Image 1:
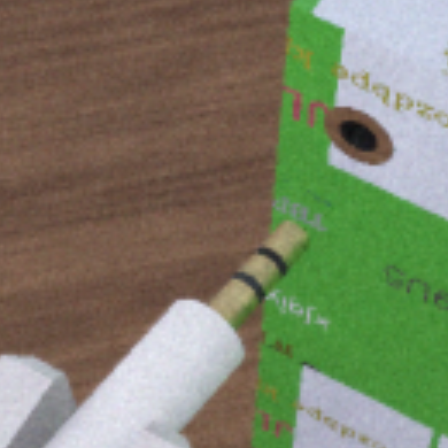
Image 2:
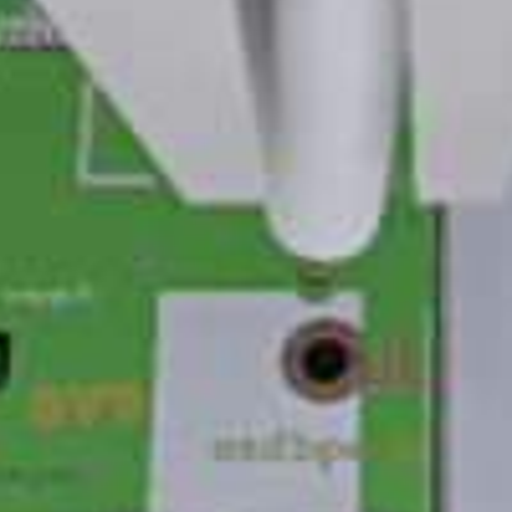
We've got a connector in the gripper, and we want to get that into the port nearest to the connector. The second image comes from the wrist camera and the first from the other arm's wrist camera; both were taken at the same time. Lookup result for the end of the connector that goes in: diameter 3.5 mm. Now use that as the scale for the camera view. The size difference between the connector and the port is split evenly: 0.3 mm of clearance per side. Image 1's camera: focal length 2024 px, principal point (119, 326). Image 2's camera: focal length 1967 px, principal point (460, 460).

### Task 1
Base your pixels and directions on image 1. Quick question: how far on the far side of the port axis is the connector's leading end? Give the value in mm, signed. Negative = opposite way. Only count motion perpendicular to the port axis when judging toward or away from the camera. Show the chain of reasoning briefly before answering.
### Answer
Image 1: tip at (298, 231), port at (358, 135)
Image 2: tip at (314, 286), port at (325, 360)
Let g be the gap along the axis, d the offset away from image 1's camera, and s the offset to the right in image 1
s ≈ 0.5 mm
In image 1 it looks 10.4 mm out along the axis: 0.82 g + 0.57 d = 10.4
In image 2 it looks 5.7 mm out along the axis: 0.37 g + 0.83 d + 0.42 s = 5.7
Solving: g = 11.7 mm, d = 1.4 mm
Answer: 1.4

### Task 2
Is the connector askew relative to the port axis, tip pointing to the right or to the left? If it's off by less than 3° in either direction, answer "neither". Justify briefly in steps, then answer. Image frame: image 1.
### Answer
Tip at (298, 231)
20 mm back along its center line: (168, 376)
If it were straight, that would be at (189, 389)
The difference has a component of 24.1 px to the left
At about 11.22 px/mm, that's 24.1 / 11.22 = 2.1 mm
Its tail end leans asin(2.1 / 20) = 6° that way, so its tip points to the right
Answer: Right

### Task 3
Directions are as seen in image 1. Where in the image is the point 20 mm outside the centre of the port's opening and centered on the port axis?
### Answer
(254, 285)

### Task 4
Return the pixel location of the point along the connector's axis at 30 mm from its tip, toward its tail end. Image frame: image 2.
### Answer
(335, 96)

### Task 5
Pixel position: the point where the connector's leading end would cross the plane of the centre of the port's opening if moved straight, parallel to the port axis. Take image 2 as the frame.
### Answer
(325, 343)

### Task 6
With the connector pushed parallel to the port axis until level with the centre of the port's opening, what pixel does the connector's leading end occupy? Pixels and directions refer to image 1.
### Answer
(358, 146)
